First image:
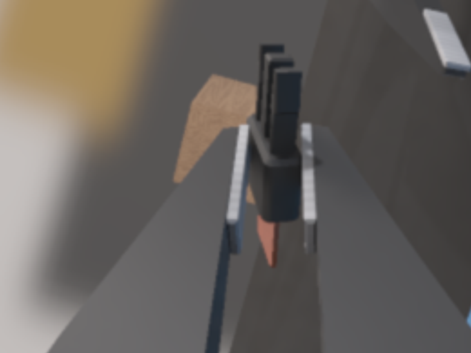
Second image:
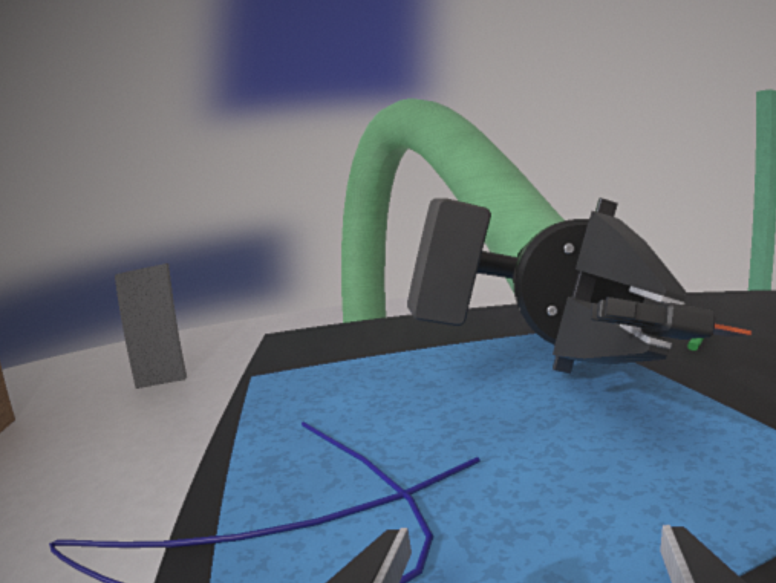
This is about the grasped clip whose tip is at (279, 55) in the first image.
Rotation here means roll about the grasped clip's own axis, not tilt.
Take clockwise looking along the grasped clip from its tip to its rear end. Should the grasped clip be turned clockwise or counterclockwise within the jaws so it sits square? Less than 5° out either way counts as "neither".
Clockwise
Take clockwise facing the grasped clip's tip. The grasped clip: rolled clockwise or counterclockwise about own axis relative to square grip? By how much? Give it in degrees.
Counterclockwise, 14°
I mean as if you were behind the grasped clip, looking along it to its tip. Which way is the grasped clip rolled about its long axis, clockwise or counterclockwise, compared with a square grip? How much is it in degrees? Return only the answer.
Clockwise, 14°
